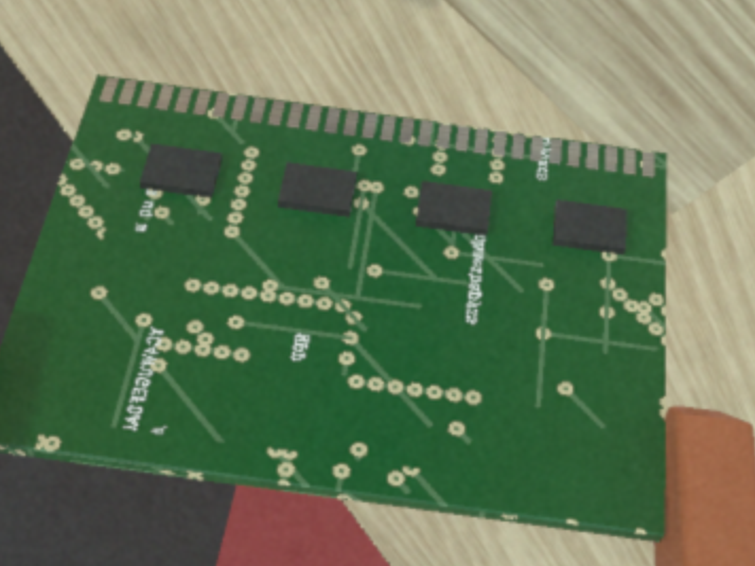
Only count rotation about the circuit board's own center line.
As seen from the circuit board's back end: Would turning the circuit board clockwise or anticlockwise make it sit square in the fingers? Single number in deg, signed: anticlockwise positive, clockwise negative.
-2

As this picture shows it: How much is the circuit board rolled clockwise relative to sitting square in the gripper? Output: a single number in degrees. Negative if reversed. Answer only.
-2

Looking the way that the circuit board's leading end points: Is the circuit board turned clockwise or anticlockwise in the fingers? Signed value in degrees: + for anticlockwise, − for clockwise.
2

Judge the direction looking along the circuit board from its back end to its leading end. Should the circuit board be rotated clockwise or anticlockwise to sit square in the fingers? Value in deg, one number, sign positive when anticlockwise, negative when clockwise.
-2
